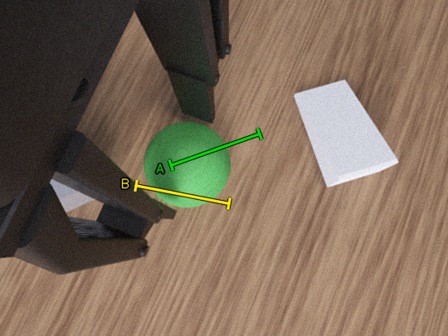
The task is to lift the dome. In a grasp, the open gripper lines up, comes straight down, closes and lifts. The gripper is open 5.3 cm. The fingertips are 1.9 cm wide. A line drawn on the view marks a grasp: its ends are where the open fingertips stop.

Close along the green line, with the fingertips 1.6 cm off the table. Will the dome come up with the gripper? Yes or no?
No
